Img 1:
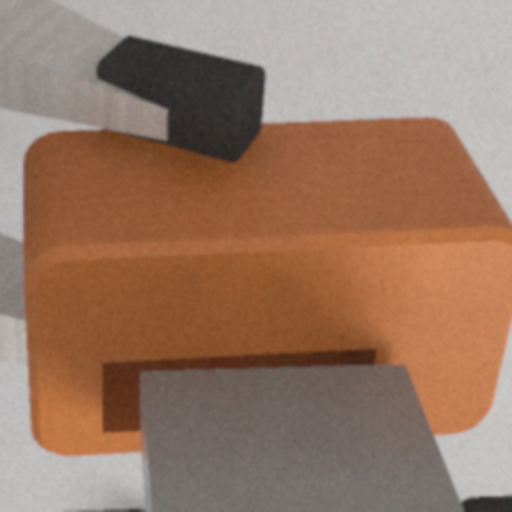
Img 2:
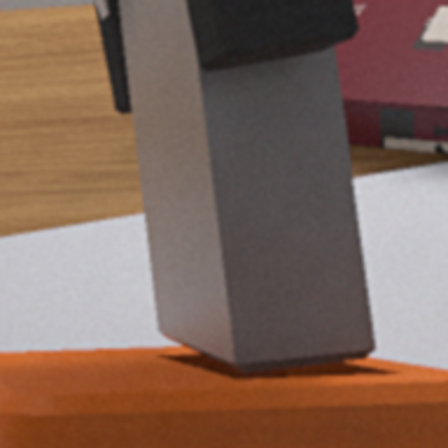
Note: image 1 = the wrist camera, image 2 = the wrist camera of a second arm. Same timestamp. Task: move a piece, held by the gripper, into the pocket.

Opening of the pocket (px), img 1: [238, 391]
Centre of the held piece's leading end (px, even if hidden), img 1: [270, 397]
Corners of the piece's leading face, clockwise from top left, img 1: [146, 372], [397, 365], [390, 421], [145, 428]
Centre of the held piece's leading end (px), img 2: [254, 348]
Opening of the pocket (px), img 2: [263, 363]
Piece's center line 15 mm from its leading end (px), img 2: [230, 160]
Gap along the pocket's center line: 1.0 mm
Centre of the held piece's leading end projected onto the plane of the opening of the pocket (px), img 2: [255, 360]
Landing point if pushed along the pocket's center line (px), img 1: [268, 391]
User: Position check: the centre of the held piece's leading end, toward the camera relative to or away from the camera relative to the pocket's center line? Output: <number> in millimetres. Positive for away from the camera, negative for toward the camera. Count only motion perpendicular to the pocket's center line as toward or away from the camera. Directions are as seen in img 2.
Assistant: 3.7
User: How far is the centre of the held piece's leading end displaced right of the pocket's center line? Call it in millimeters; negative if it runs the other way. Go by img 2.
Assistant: -0.6
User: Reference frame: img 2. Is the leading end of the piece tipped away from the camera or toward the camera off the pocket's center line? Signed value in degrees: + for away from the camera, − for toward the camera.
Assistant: 3
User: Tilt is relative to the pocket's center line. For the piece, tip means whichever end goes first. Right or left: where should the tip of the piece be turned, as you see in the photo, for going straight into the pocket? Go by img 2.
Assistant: left
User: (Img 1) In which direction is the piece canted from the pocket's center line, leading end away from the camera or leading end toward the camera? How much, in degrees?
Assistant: Away, 5 deg
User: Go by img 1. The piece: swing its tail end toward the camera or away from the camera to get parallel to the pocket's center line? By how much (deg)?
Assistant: Away, 5 deg
